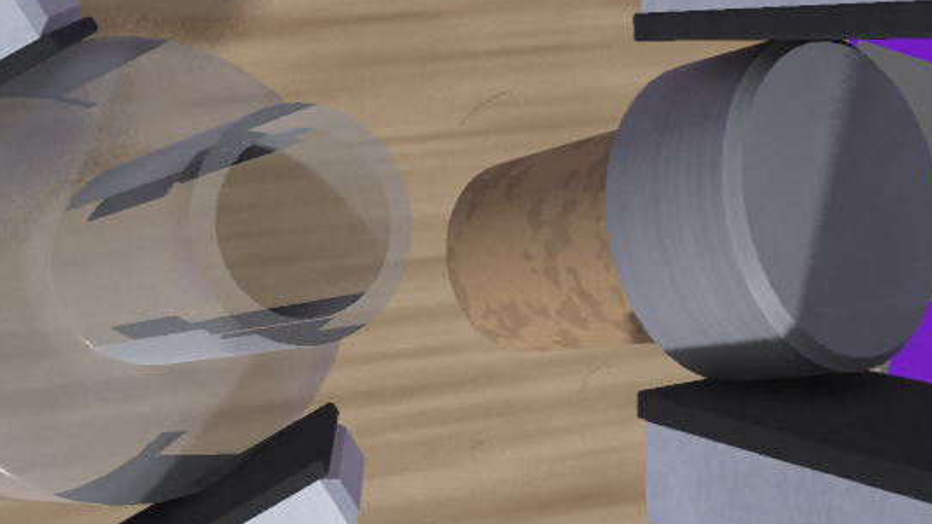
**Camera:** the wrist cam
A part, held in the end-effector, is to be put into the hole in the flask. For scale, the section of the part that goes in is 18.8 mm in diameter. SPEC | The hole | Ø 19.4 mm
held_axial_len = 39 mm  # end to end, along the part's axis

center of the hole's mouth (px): (306, 222)
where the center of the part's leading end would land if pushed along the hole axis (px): (400, 278)
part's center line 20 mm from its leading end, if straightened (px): (657, 231)

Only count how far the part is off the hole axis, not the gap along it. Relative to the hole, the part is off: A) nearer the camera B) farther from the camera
B

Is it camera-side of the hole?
No.

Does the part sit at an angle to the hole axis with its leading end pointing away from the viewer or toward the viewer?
toward

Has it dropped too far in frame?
Yes

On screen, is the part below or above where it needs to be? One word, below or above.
below
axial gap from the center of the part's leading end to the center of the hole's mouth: 22.5 mm
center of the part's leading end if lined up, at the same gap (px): (422, 192)
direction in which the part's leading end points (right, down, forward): [-0.70, 0.21, 0.68]
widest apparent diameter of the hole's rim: 192 px
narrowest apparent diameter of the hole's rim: 174 px
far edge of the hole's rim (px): (388, 206)
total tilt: 5 degrees
